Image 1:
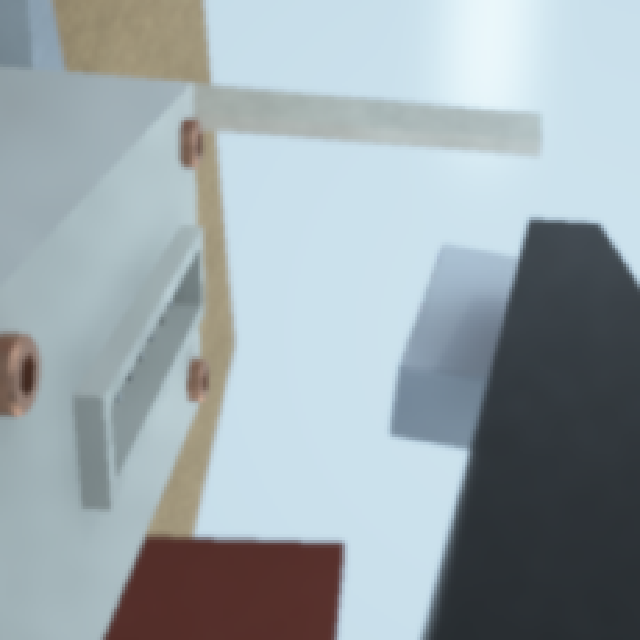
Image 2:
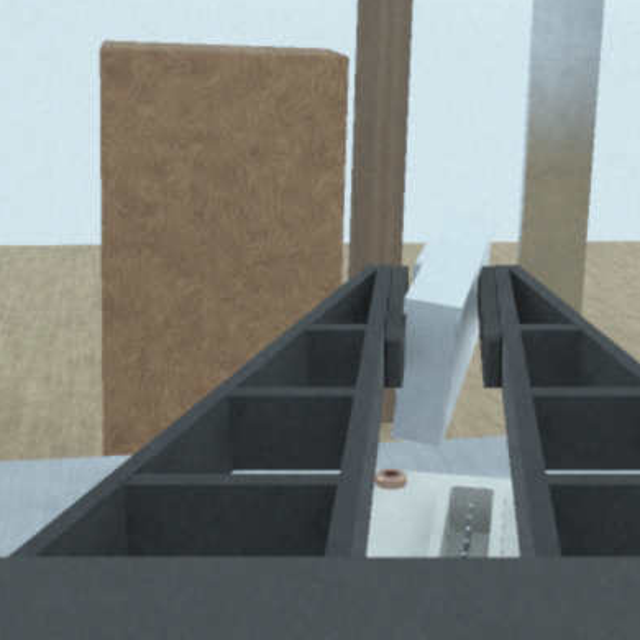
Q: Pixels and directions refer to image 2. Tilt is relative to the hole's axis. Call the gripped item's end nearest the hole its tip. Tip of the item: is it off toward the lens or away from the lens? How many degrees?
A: Away from the lens, 6.6°
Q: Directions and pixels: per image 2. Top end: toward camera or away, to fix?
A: away
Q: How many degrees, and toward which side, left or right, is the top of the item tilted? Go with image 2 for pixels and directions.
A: 4.6 degrees, right
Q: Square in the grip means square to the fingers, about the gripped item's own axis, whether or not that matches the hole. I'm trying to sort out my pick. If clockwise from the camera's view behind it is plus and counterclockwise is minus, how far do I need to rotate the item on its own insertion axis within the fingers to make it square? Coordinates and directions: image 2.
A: -9.0°
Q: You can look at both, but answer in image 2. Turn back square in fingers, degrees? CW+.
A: -9.0°
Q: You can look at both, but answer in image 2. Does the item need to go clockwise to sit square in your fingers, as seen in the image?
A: No
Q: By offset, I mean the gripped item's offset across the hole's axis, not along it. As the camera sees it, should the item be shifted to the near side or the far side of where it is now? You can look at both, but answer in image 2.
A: the far side
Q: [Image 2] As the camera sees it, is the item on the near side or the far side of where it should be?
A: the near side
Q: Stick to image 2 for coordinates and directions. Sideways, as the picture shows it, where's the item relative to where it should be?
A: Too far left
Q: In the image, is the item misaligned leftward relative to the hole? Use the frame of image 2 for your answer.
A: Yes
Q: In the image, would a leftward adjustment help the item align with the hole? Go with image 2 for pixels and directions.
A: No
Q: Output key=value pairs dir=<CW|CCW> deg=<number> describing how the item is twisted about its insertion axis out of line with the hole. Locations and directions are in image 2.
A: dir=CW deg=3.9
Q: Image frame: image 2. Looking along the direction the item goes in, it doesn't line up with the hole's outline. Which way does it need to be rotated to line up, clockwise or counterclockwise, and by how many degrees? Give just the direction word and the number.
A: counterclockwise 3.9
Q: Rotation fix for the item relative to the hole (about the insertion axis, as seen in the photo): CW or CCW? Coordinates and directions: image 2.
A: CCW
